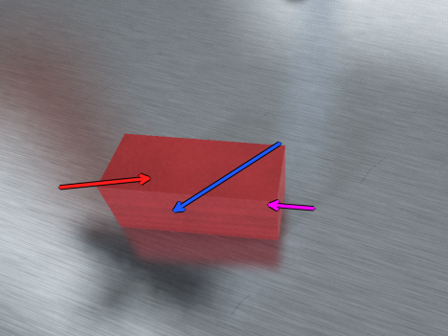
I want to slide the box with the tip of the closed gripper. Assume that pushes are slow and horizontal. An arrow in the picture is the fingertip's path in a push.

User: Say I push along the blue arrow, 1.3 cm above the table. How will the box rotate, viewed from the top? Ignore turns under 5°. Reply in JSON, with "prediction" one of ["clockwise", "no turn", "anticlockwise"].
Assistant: {"prediction": "clockwise"}
